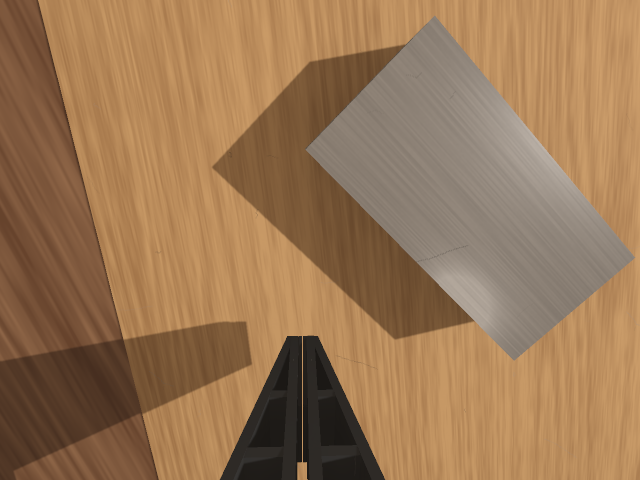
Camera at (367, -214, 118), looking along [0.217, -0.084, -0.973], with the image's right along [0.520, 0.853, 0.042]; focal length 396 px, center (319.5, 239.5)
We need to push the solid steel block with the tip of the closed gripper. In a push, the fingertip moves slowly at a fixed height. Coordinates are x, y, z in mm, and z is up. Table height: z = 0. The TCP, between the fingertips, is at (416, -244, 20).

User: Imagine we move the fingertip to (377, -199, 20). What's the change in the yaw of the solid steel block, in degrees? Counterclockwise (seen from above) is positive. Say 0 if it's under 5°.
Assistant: -24

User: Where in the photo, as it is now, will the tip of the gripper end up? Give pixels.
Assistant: (374, 147)

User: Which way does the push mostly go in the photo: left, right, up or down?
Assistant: up

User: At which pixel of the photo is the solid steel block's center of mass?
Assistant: (458, 199)
